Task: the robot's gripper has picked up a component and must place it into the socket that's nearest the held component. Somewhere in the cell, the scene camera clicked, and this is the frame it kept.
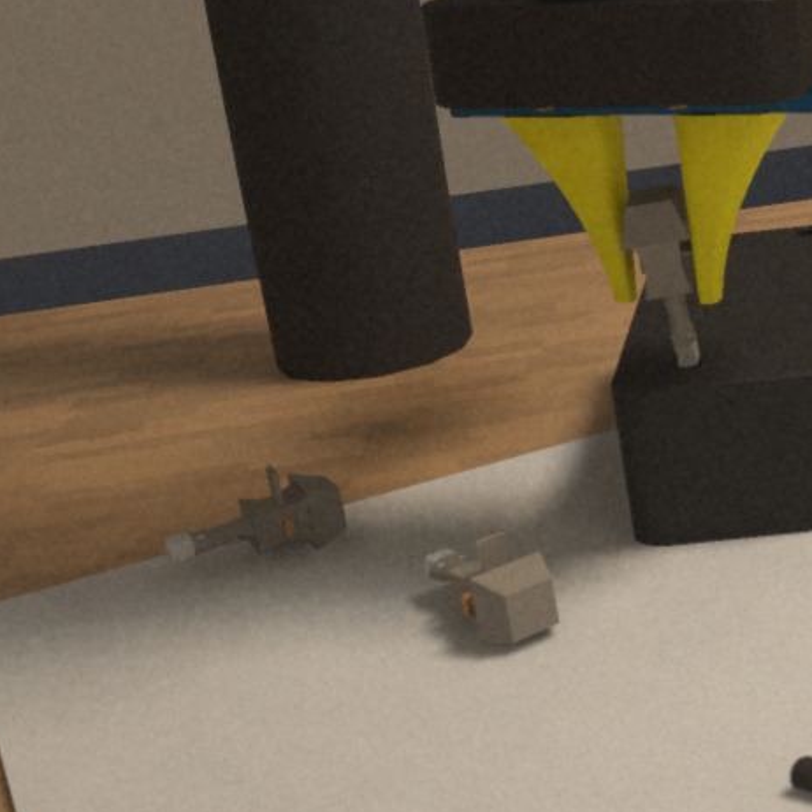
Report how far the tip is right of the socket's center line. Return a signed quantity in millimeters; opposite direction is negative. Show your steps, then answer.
Tip at (689, 361), socket at (690, 363)
Gap along the axis ≈ 1.0 mm
Pushed straight in, it lands at (690, 364)
Its miss has a component of 0.7 px left
Scale that way ≈ 3.89 px/mm
Offset = 0.7 / 3.89 = 0.2 mm
Answer: -0.2
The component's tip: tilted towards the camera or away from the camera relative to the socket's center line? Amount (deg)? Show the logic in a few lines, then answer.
If it were straight, the component would be seen about 73° from end-on
It's seen about 68° from end-on
Its back end leans 73 - 68 = 5° towards the camera, so its tip points away from the camera
Answer: Away, 5°
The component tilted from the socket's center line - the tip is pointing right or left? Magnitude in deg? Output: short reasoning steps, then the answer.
Tip at (689, 361)
30 mm back along its center line: (664, 253)
If it were straight, that would be at (673, 248)
The difference has a component of 10.5 px left
At about 3.99 px/mm, that's 10.5 / 3.99 = 2.6 mm
Its back end leans asin(2.6 / 30) = 5° that way, so its tip points right
Answer: Right, 5°
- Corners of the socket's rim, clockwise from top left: (680, 359), (703, 356), (701, 366), (678, 369)
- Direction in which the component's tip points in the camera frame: [0.18, 0.90, 0.40]
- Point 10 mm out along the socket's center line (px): (685, 326)
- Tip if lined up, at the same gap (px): (690, 359)
